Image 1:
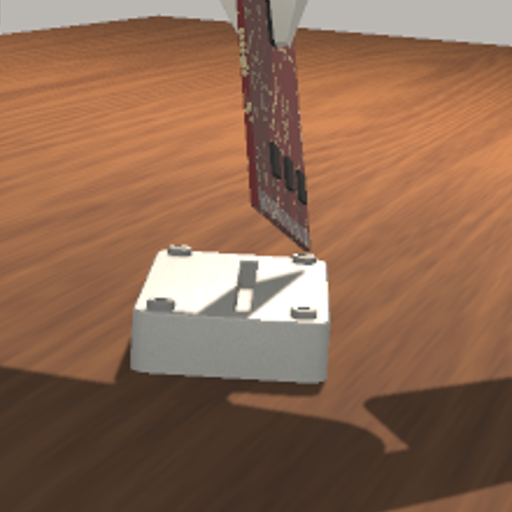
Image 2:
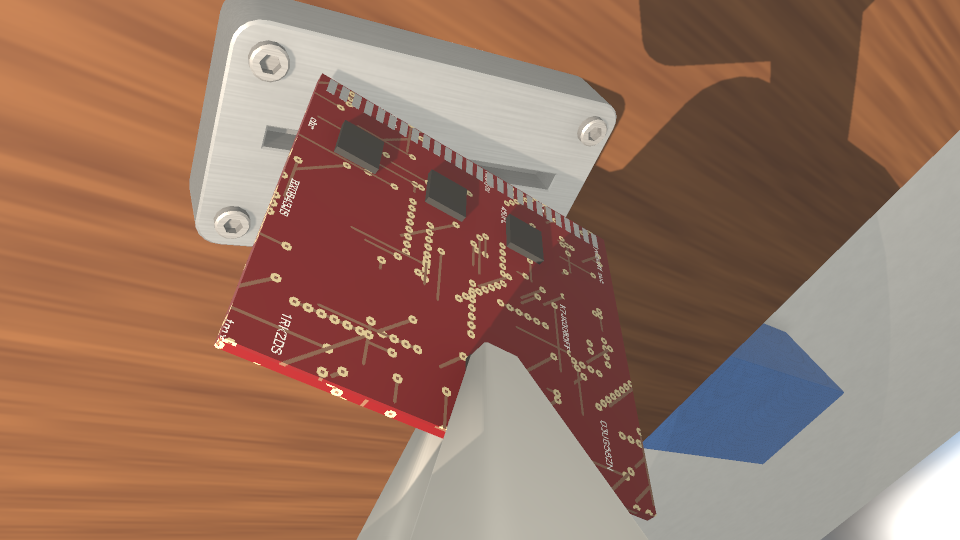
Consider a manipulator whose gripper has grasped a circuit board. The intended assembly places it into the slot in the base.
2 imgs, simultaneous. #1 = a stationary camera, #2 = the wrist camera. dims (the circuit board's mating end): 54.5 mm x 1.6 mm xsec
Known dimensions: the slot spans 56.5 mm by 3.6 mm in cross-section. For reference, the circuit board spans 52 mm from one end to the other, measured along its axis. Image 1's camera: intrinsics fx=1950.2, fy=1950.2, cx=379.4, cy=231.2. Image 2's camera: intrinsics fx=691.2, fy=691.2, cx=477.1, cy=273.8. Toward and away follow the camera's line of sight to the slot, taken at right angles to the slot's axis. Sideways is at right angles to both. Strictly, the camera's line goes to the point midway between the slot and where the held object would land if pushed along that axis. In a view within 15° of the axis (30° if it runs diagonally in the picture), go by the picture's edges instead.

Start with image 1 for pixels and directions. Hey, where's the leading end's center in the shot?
(282, 230)
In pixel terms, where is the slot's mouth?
(246, 283)
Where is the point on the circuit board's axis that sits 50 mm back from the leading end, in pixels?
(265, 9)
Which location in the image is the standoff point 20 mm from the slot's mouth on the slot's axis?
(251, 193)
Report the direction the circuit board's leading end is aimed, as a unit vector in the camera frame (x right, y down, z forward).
[0.08, 0.98, -0.19]
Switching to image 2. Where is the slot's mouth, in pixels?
(426, 162)
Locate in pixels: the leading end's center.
(473, 166)
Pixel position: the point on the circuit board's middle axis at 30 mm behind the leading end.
(469, 296)
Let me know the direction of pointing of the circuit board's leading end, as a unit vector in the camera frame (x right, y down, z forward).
[0.01, -0.67, 0.74]
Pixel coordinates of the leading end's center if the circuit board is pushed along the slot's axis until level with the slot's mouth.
(446, 128)
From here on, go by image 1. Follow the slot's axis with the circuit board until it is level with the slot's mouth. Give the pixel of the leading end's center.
(279, 287)
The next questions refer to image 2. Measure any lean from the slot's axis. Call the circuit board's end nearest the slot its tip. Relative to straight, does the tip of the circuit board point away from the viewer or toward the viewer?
away
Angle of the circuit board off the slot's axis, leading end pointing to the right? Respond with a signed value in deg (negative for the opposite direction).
20
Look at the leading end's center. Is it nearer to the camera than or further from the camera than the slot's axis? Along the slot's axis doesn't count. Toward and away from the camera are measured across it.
Nearer
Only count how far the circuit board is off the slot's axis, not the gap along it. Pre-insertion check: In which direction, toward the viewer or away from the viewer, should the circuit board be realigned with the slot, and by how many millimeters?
Away from the viewer, 3.8 mm
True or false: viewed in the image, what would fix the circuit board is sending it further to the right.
False
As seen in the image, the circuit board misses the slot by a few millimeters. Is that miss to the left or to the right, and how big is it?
To the right, 6.3 mm
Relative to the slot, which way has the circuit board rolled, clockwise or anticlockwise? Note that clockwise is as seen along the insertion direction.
Clockwise
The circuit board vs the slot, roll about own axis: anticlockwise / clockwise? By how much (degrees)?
Clockwise, 11°
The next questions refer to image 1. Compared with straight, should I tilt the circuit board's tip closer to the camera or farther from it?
Farther from the camera.
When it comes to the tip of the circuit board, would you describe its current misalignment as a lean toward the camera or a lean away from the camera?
Toward
